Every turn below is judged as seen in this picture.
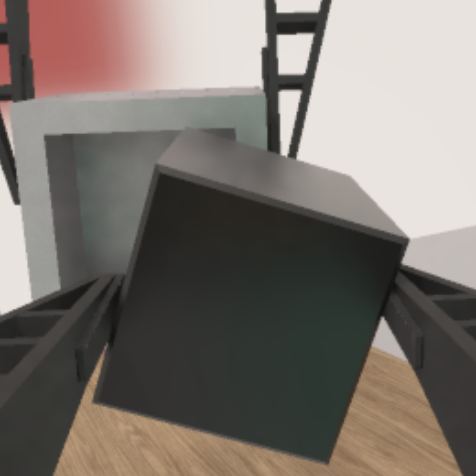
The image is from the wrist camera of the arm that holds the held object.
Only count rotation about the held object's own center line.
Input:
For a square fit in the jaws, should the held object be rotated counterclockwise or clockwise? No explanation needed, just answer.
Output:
Counterclockwise
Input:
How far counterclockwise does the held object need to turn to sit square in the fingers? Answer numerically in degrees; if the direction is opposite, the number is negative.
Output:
18.8
